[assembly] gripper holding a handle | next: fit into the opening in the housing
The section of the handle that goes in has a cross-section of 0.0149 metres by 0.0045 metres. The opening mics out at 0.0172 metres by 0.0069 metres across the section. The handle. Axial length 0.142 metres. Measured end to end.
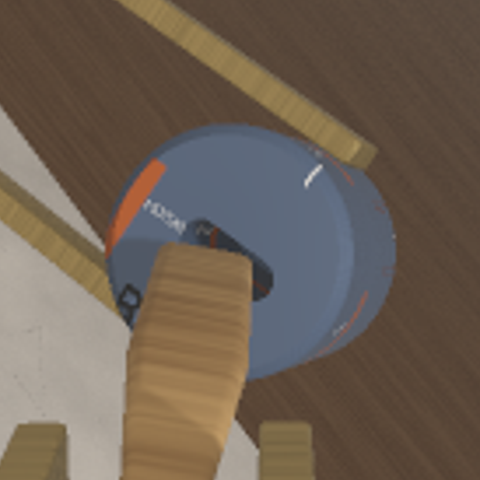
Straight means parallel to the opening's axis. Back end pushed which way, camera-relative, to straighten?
Away from the camera.
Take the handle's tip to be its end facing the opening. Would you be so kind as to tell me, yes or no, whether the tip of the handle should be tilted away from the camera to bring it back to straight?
No
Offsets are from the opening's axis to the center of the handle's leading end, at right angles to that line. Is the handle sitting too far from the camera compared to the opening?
Yes
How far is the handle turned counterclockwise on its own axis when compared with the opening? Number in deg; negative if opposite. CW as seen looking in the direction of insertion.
+23
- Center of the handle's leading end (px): (206, 256)
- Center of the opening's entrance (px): (226, 260)
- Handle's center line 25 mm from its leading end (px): (198, 301)
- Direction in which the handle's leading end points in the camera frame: [0.00, -0.23, 0.97]
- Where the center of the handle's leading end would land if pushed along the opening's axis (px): (209, 256)
